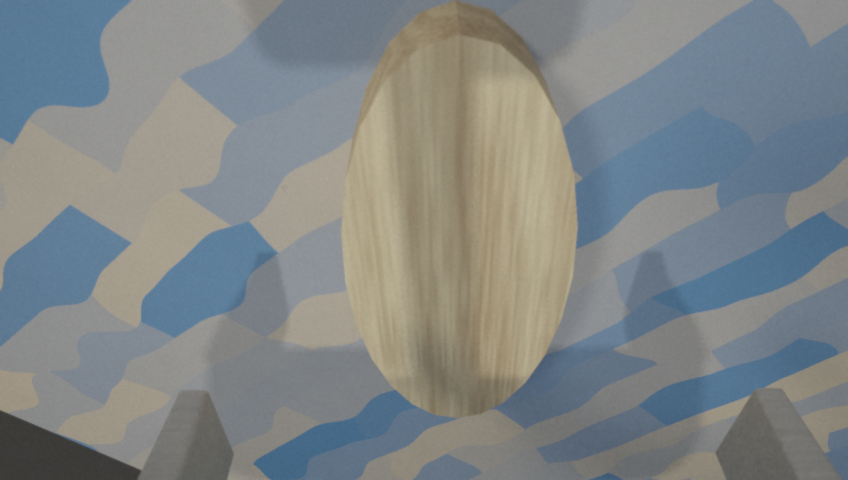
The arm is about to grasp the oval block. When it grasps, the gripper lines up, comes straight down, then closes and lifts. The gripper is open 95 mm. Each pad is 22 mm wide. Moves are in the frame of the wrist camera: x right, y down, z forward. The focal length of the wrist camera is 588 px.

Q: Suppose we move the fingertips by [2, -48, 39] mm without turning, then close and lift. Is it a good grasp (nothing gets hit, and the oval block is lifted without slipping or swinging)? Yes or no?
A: Yes

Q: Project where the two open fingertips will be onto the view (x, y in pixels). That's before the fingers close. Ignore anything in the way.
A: [283, 184] and [660, 183]

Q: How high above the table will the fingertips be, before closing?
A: 5 mm
